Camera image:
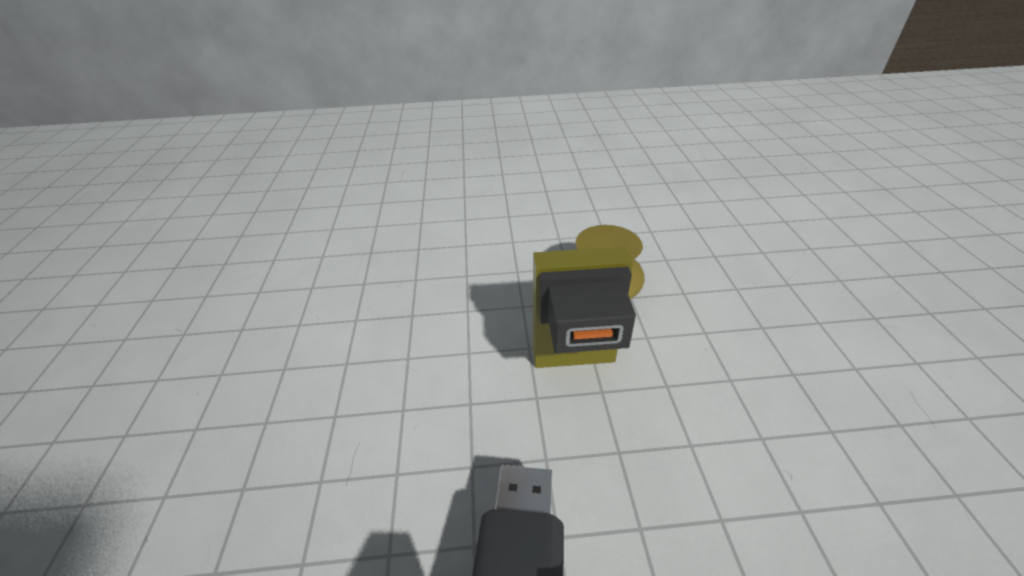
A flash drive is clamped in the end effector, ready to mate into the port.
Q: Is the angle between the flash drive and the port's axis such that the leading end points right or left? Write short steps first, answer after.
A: Leading end at (526, 472)
20 mm back along its center line: (519, 559)
If it were straight, that would be at (535, 565)
The difference has a component of 13.8 px left
At about 4.92 px/mm, that's 13.8 / 4.92 = 2.8 mm
Its rear end leans asin(2.8 / 20) = 8° that way, so its leading end points right
Final answer: right
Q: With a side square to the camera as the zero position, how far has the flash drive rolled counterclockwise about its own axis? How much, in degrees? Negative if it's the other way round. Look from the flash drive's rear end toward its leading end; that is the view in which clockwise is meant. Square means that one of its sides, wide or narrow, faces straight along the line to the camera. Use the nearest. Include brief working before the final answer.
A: Across its leading end, its midline runs from (501, 470) to (552, 474)
Square to the camera, that would run from (501, 469) to (551, 475)
So it's rolled about 2° counterclockwise
Final answer: 2
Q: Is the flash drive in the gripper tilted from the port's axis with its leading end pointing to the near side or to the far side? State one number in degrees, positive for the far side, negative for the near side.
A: 10
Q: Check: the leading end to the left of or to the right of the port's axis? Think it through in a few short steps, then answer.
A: Leading end at (526, 472), port at (594, 335)
Gap along the axis ≈ 23.9 mm
Pushed straight in, it lands at (518, 389)
Its miss has a component of 83.8 px left
Scale that way ≈ 3.85 px/mm
Offset = 83.8 / 3.85 = 21.8 mm
Final answer: left
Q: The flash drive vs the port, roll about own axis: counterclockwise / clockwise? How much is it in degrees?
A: clockwise, 1°
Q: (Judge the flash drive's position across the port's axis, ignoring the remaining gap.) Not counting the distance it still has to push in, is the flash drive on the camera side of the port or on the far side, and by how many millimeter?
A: On the far side, 16.4 mm.
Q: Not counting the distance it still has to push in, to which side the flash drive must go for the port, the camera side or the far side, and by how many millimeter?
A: To the camera side, 16.4 mm.
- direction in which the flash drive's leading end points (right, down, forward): [0.10, -0.55, 0.83]
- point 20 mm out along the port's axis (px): (612, 404)
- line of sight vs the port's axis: 49°
